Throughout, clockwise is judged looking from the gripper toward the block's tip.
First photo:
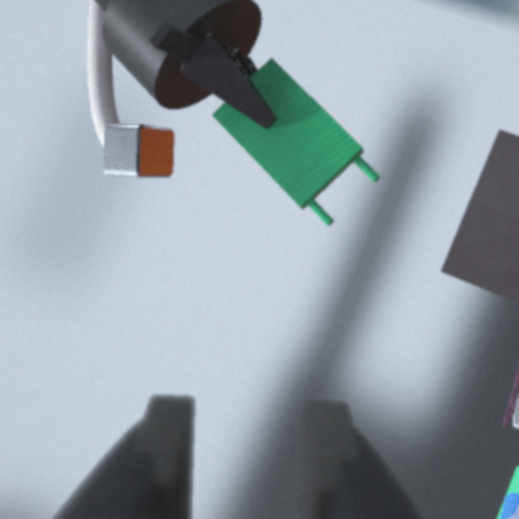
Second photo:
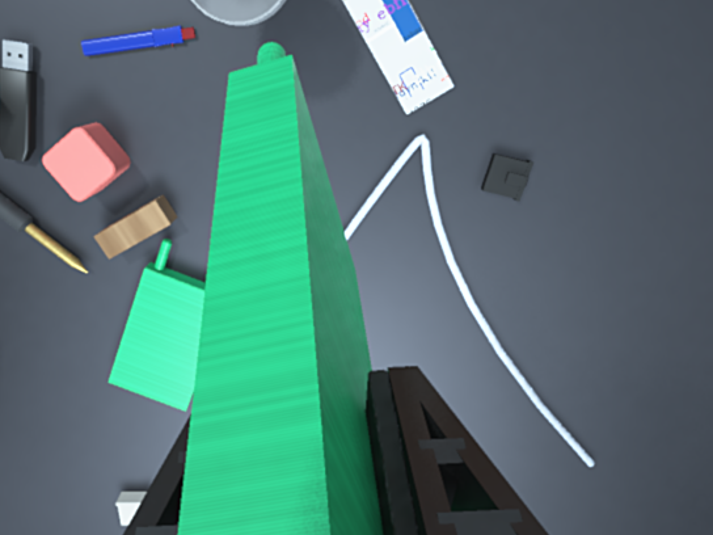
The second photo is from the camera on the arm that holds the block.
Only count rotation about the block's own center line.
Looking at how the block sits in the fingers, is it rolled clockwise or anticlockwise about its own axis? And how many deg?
13 degrees anticlockwise
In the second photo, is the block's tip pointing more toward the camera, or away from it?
away
